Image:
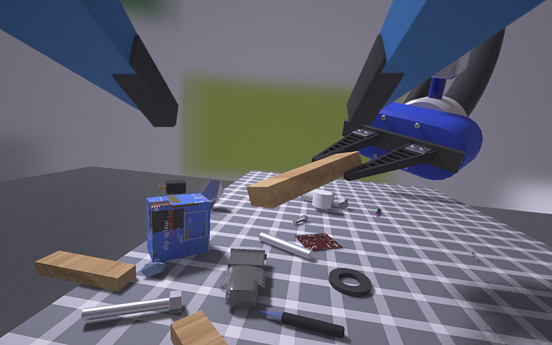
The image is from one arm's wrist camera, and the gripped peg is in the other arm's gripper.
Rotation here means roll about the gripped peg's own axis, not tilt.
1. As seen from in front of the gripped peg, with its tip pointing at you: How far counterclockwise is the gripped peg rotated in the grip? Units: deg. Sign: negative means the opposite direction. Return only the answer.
24
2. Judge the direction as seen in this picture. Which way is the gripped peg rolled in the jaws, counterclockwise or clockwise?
counterclockwise
